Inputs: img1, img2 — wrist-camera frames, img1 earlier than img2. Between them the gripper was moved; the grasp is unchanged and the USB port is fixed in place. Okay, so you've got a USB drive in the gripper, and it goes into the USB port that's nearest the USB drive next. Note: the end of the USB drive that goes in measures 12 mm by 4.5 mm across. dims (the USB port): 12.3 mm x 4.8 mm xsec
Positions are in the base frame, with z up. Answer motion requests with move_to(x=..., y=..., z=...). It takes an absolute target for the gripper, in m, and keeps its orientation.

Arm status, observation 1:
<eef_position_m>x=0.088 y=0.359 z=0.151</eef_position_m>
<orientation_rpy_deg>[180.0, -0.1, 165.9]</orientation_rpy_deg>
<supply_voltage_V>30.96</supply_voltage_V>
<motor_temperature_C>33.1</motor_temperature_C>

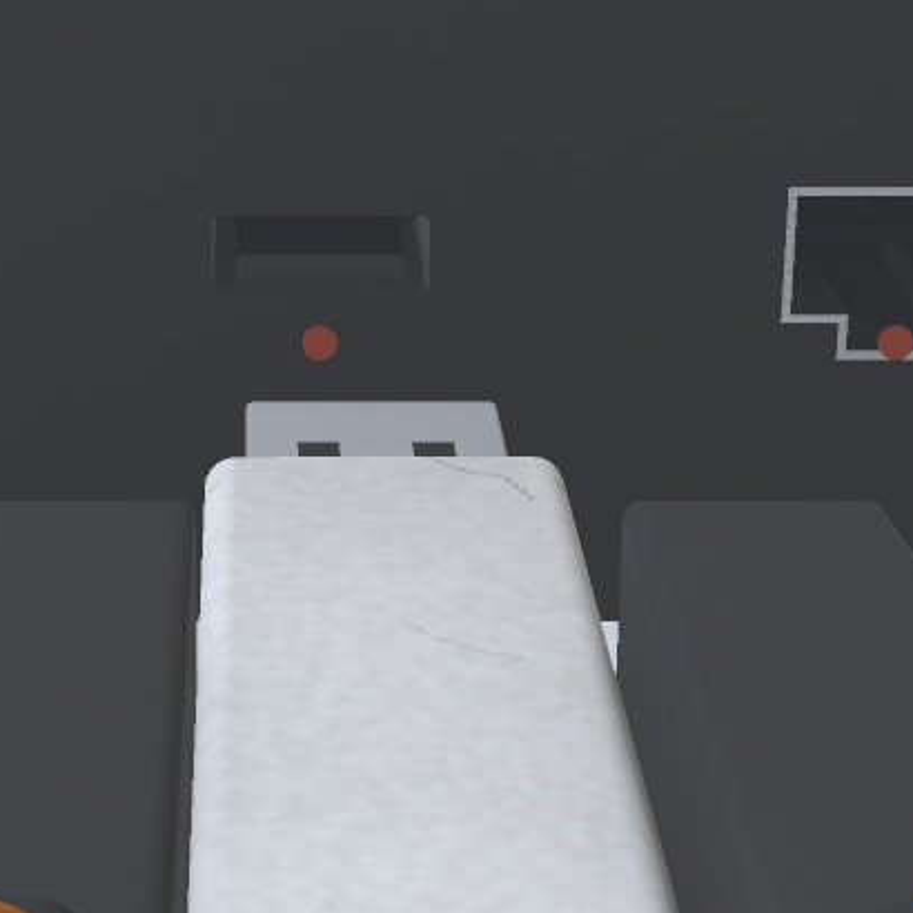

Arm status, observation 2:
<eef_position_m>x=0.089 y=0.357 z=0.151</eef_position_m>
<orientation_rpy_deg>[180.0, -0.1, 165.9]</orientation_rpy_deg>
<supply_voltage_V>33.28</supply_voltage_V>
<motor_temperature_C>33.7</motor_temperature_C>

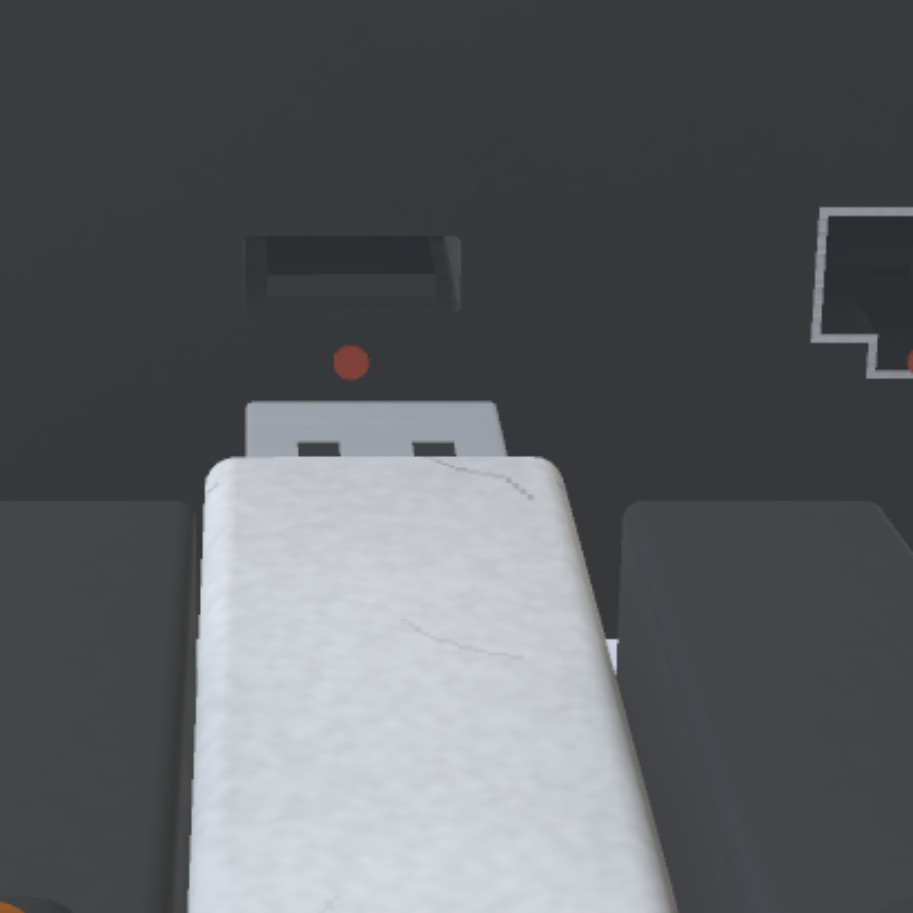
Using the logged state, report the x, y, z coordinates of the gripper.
x=0.089 y=0.357 z=0.151
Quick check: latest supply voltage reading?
33.28 V
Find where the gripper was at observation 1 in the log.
x=0.088 y=0.359 z=0.151
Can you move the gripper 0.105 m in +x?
move_to(x=0.194, y=0.357, z=0.151)
